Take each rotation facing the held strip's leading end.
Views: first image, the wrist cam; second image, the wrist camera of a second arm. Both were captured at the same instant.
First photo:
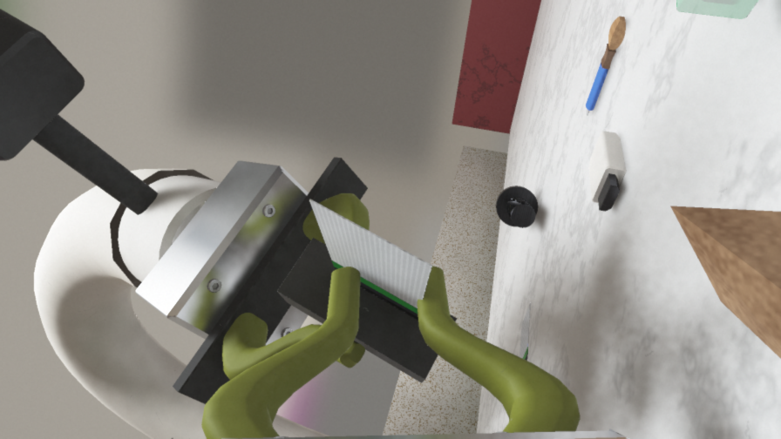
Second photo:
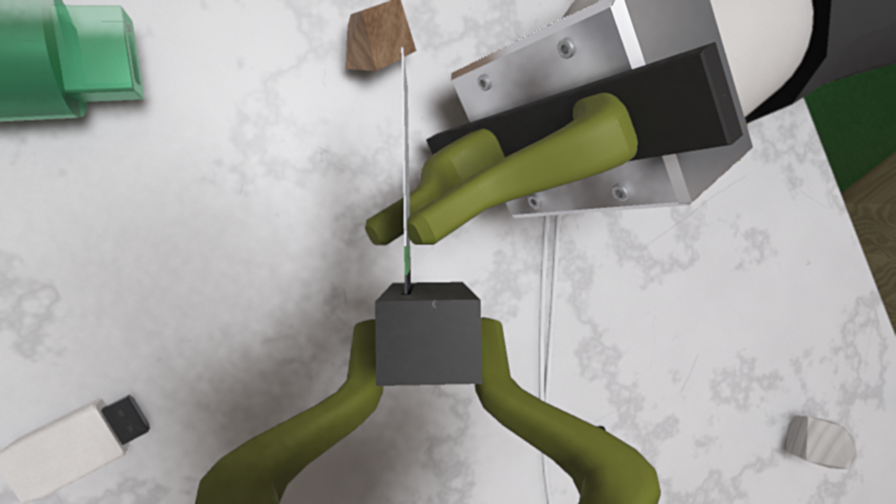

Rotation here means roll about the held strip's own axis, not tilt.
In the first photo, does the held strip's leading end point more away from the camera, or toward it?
Away
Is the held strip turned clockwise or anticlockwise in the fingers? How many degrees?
Anticlockwise, 31°
